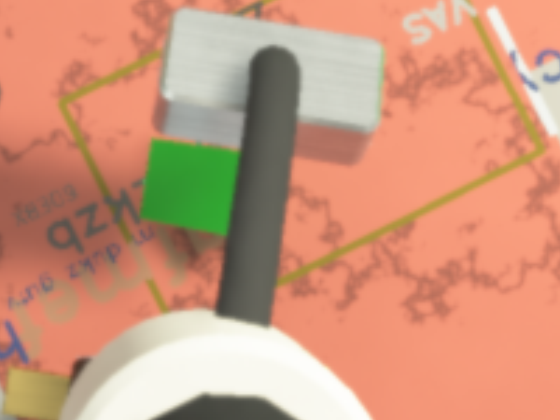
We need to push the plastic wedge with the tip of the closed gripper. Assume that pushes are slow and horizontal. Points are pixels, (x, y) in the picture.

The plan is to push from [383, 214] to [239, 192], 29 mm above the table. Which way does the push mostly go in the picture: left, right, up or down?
left

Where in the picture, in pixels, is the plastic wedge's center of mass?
[213, 188]

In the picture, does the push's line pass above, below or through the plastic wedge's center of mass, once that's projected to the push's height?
Through it

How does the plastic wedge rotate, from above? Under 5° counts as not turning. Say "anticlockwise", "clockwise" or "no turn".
no turn
